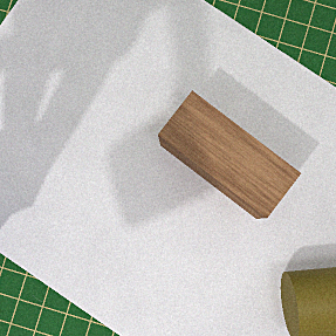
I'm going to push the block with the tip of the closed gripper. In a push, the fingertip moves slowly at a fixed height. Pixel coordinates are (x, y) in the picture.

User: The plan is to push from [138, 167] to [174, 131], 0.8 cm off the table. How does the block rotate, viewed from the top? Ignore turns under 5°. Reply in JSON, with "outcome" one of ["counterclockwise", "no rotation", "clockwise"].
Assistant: {"outcome": "clockwise"}
